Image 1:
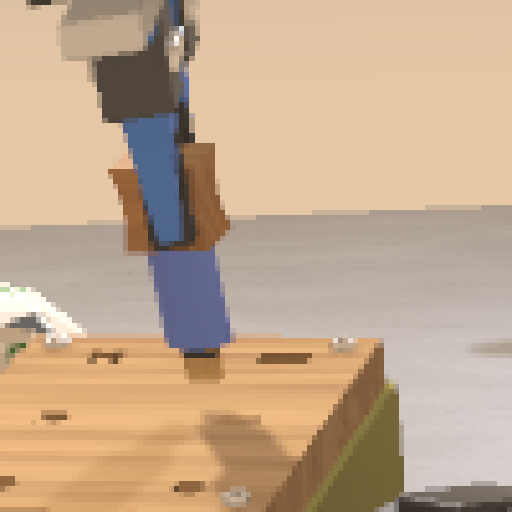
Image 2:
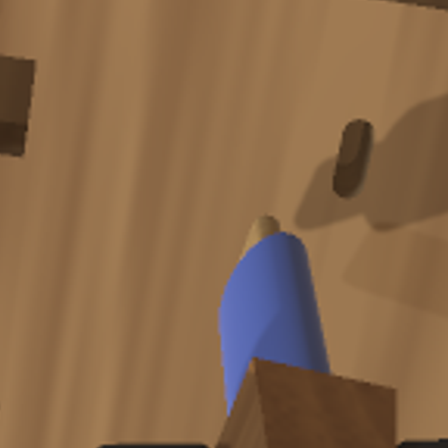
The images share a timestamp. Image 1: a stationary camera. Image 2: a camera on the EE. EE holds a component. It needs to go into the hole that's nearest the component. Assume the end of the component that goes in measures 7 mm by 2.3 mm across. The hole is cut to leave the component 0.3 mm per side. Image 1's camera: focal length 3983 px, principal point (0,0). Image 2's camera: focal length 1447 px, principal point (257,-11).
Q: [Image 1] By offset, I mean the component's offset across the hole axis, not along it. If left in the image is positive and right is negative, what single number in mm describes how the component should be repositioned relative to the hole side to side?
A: -4.8 mm

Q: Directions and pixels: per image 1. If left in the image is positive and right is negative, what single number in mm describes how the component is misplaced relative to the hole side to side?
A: +4.8 mm

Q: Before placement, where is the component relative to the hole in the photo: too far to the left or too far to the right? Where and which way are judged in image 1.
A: It's too far to the left.

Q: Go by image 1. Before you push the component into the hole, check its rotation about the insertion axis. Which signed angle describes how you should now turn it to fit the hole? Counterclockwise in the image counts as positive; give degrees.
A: +9°

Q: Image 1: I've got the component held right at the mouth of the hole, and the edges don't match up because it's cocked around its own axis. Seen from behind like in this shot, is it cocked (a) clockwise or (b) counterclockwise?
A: a

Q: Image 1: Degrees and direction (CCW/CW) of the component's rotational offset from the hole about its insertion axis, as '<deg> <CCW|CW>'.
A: 9 CW

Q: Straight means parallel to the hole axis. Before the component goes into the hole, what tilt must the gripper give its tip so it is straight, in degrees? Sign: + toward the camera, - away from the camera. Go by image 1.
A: +3°

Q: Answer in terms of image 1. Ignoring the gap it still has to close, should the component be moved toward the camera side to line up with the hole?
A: Yes

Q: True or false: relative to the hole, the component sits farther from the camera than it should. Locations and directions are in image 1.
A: True

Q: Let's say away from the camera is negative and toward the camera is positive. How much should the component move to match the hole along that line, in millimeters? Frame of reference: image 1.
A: +9.1 mm

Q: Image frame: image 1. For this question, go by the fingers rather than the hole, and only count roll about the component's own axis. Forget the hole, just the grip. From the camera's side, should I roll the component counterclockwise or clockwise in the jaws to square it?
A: counterclockwise

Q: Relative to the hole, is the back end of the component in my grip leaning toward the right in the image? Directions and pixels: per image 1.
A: No

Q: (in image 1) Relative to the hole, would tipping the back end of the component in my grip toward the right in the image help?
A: Yes
